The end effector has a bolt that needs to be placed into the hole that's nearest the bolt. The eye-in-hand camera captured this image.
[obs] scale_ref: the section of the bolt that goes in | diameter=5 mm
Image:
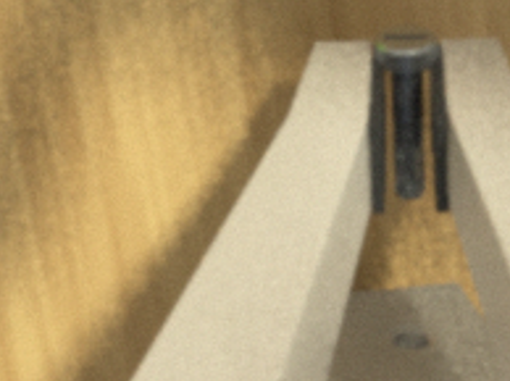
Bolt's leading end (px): [410, 191]
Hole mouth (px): [411, 336]
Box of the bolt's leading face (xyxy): [394, 182, 425, 200]
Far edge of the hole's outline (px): [411, 326]
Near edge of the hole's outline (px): [411, 346]
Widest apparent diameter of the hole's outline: 37 px
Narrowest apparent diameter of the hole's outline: 20 px
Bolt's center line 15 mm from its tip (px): [408, 107]
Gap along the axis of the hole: 24 mm
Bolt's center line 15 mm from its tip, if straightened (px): [413, 98]
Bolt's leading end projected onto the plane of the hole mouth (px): [404, 336]

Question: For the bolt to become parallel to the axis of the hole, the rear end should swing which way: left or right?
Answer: Right

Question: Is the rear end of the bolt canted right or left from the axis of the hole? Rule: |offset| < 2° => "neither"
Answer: Left

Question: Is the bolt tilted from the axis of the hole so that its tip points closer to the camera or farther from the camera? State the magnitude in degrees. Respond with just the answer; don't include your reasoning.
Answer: 13.4° farther

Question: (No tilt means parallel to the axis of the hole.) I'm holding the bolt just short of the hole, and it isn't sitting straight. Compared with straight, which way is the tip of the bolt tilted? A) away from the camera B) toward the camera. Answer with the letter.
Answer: A

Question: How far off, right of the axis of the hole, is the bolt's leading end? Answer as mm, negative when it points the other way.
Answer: -1

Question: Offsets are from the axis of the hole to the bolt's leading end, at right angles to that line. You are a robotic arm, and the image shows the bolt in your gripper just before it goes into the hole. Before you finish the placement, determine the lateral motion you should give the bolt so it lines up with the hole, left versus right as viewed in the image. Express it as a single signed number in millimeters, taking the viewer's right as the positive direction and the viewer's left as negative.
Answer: +1 mm
